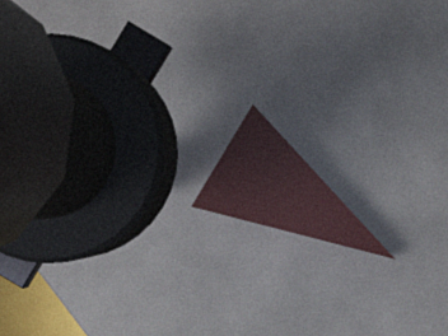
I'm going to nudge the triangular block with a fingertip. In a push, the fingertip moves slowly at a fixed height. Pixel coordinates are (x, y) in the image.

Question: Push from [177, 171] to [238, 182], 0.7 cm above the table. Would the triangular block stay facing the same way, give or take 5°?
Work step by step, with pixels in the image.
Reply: In the image, it goes mostly right.
The center of mass is at [280, 190].
The push's line passes through the center of mass.
Pushing right, through the center of mass, slides it with almost no turn.
Answer: Yes.
